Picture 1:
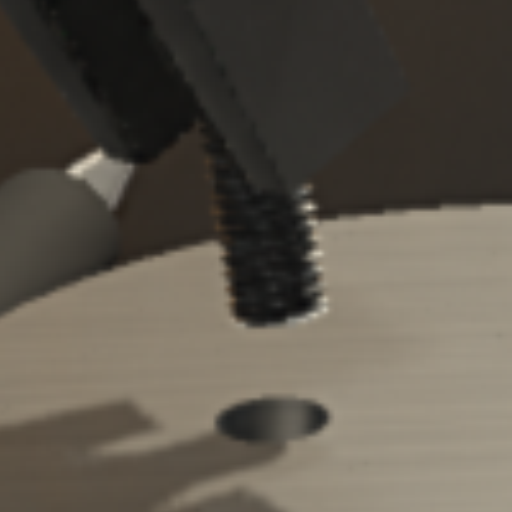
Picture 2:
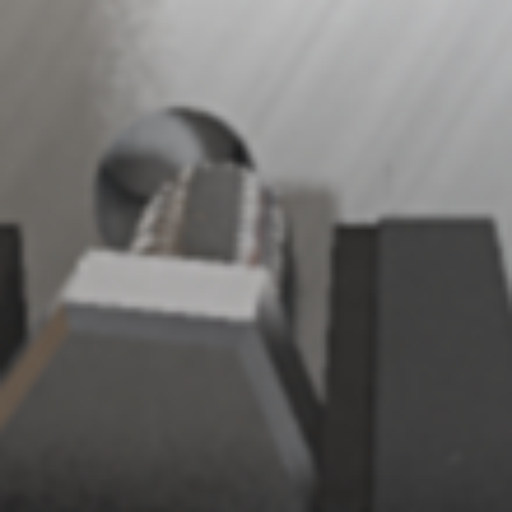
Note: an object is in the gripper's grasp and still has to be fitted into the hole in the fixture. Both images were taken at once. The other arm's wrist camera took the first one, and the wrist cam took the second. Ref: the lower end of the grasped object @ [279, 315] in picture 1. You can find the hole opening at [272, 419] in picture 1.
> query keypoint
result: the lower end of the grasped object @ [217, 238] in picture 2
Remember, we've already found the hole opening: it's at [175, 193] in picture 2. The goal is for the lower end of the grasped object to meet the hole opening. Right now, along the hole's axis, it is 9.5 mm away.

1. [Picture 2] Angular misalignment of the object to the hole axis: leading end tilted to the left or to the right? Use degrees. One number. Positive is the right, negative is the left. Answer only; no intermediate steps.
8.6
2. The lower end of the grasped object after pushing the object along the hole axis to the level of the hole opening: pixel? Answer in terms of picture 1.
[286, 426]
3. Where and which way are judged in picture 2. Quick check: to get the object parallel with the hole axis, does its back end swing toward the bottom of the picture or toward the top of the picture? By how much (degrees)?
Up, 0.9°
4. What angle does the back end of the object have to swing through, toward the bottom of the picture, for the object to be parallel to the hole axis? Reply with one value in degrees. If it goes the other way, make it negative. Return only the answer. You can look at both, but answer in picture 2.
-0.9
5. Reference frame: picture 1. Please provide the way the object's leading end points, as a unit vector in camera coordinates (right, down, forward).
[0.12, 0.95, 0.29]
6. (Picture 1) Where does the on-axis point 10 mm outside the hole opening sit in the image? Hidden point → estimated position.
[265, 303]
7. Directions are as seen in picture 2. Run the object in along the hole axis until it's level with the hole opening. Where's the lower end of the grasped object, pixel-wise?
[208, 189]
